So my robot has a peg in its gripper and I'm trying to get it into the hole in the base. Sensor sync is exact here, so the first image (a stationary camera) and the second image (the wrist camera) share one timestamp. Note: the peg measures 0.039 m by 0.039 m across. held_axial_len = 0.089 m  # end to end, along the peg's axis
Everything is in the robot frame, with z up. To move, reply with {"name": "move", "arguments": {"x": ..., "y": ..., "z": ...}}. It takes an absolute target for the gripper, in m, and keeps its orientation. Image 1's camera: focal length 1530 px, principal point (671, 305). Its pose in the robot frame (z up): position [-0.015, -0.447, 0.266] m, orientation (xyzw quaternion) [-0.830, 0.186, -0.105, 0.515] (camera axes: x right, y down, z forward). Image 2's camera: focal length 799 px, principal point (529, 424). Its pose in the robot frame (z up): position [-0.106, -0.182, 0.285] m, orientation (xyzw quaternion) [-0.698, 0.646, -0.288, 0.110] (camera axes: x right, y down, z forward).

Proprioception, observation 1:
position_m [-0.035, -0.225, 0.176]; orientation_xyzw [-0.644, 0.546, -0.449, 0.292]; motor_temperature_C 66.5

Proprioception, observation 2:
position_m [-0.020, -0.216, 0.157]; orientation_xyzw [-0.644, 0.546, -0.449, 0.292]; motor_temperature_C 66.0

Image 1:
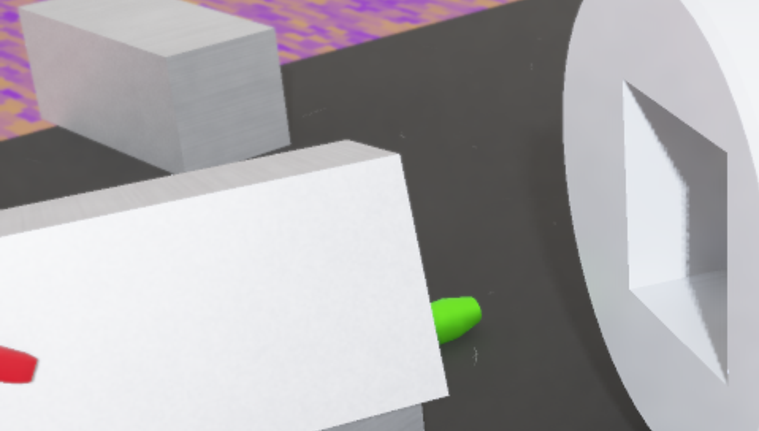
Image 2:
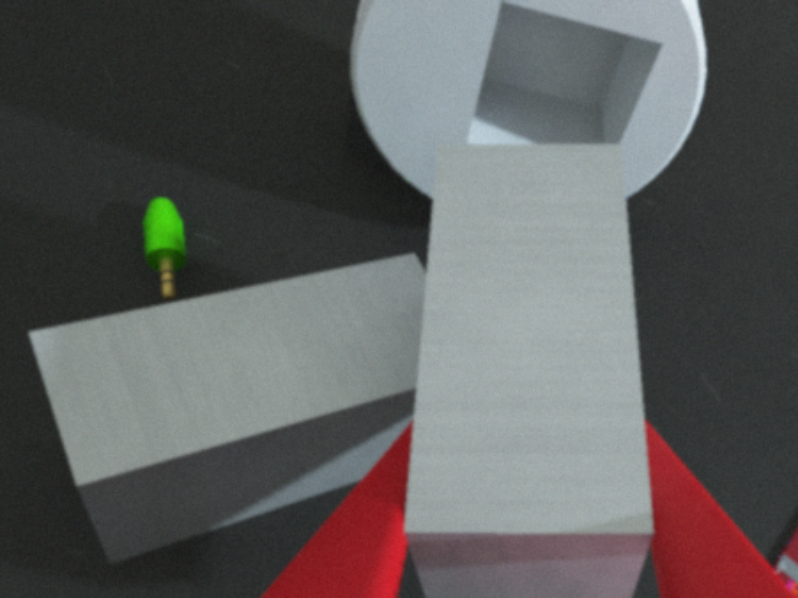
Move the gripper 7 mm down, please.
{"name": "move", "arguments": {"x": -0.020, "y": -0.216, "z": 0.150}}
